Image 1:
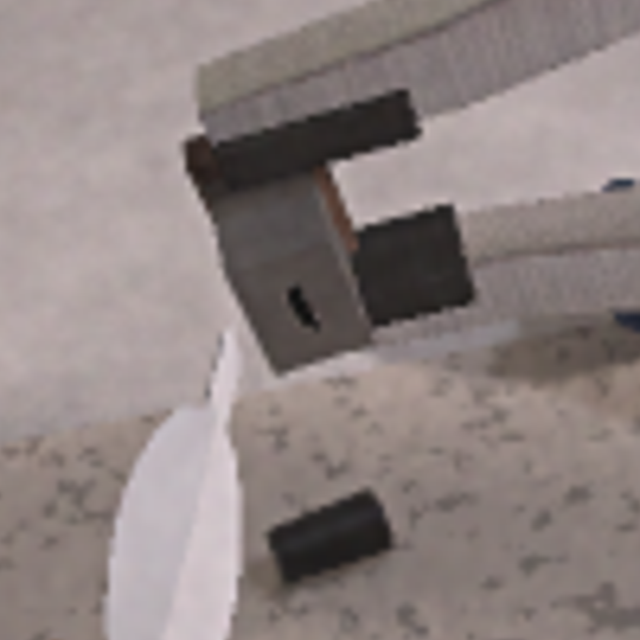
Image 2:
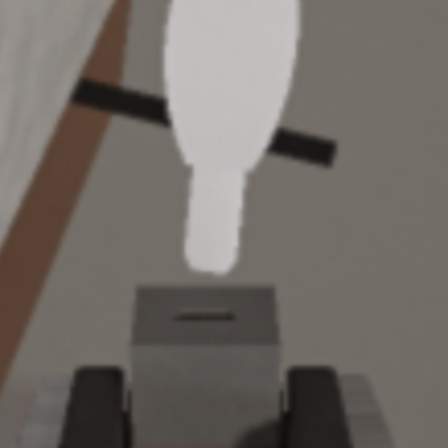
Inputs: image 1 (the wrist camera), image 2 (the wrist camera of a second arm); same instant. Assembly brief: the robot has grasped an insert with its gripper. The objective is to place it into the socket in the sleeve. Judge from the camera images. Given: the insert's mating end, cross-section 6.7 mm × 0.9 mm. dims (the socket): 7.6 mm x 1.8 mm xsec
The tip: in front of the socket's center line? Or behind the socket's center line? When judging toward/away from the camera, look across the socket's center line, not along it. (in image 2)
behind
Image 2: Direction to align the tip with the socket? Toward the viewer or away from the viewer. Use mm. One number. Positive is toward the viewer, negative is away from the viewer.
8
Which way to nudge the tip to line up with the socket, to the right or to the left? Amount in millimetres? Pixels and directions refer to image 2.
0 mm
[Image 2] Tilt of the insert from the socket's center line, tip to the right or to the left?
left
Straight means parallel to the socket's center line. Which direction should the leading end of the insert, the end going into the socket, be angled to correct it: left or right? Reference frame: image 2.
right
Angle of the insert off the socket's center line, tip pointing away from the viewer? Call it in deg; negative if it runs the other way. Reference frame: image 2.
-17
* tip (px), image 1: (232, 337)
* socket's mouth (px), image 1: (301, 311)
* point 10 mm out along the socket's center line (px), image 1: (318, 377)
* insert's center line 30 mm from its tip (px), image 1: (178, 558)
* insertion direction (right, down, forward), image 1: [-0.10, -0.67, 0.73]
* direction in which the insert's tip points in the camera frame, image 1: [0.22, -0.67, 0.71]
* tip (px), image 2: (208, 270)
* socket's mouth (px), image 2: (205, 314)
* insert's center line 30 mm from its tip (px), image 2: (232, 41)
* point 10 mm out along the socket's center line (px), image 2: (205, 244)
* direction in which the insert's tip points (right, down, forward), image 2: [-0.10, 0.99, 0.07]
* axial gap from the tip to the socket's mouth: 1 mm
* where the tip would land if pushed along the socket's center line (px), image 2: (208, 276)
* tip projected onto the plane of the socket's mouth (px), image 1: (231, 332)
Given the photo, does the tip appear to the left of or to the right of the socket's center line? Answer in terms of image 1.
left
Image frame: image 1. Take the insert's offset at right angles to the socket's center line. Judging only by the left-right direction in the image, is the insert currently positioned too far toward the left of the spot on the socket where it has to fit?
Yes
